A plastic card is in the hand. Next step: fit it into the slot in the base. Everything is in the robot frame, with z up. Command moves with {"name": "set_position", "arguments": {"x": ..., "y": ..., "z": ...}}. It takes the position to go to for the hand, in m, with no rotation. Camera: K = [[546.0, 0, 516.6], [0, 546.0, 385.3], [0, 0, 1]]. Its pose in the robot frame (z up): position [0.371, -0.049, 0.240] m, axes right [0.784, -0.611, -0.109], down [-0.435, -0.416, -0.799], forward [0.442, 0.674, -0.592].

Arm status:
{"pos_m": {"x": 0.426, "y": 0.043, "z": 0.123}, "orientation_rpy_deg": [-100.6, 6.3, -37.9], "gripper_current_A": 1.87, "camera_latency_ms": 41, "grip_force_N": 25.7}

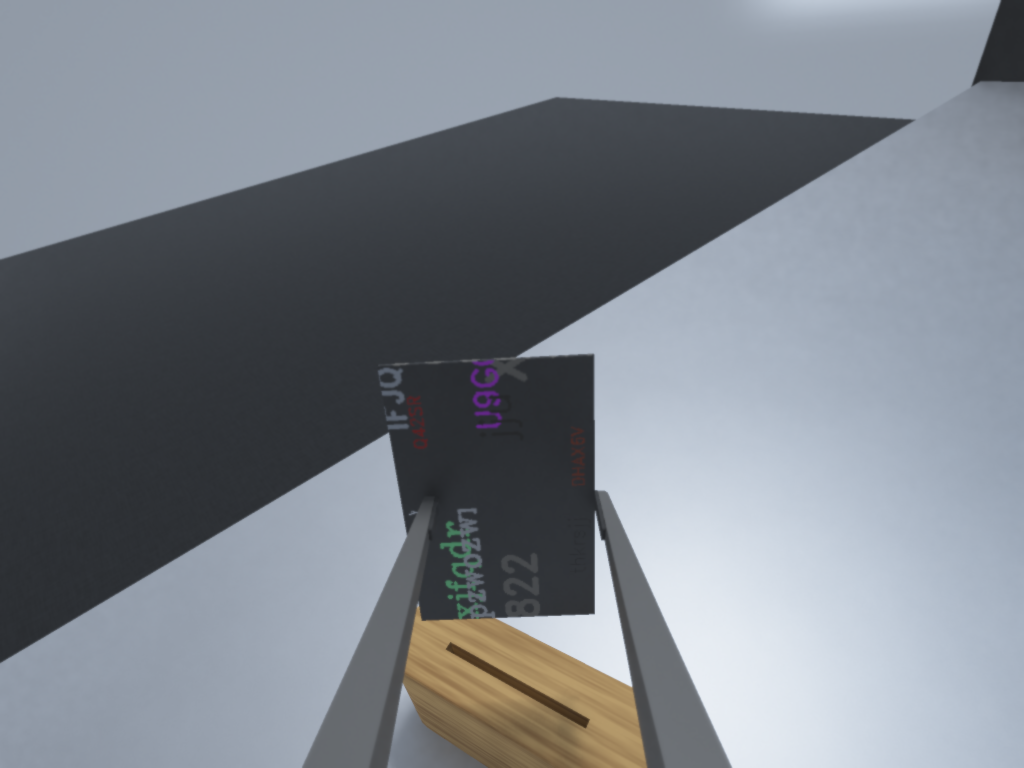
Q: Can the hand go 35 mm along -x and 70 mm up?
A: {"name": "set_position", "arguments": {"x": 0.391, "y": 0.043, "z": 0.193}}
